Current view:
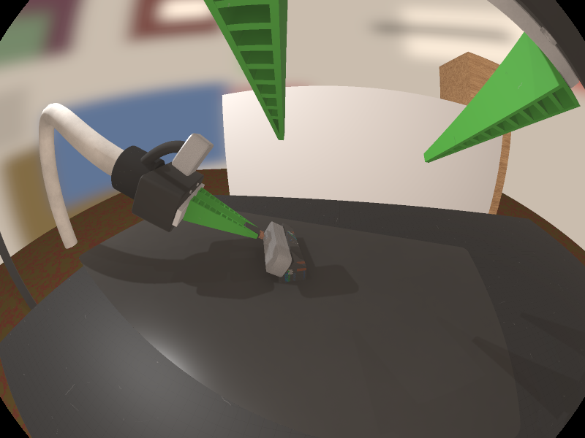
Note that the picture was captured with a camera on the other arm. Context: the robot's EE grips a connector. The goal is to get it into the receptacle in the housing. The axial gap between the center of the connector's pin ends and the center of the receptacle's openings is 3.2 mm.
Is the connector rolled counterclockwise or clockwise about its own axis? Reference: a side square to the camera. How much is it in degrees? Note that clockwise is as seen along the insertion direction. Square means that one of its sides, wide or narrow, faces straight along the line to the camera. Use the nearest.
Unclear from this view: probably between 31 degrees clockwise and 13 degrees counterclockwise. I'd look again from closer, or from another side.
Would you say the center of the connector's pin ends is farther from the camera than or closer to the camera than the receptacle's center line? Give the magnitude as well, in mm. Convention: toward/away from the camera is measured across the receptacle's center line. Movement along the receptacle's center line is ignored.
Hard to tell from this view: somewhere between 16.0 mm closer and 6.0 mm farther. A closer look or another angle would help.
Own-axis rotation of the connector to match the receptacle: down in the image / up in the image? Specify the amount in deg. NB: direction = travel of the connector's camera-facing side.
Hard to tell from this view: somewhere between 14 degrees up and 31 degrees down. A closer look or another angle would help.
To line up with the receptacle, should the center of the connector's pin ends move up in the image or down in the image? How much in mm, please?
0.0 mm
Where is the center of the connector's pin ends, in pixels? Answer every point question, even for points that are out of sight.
(263, 235)
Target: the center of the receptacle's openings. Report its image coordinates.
(265, 236)
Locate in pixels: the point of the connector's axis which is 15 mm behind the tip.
(253, 231)
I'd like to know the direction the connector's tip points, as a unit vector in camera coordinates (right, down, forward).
[0.84, 0.42, 0.34]
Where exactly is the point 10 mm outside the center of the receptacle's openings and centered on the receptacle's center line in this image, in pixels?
(259, 233)
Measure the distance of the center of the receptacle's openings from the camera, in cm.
30.3 cm
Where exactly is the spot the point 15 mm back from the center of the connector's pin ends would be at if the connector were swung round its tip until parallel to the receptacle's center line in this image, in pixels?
(253, 231)
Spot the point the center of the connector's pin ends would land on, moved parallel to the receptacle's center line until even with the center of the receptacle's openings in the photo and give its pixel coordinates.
(265, 236)
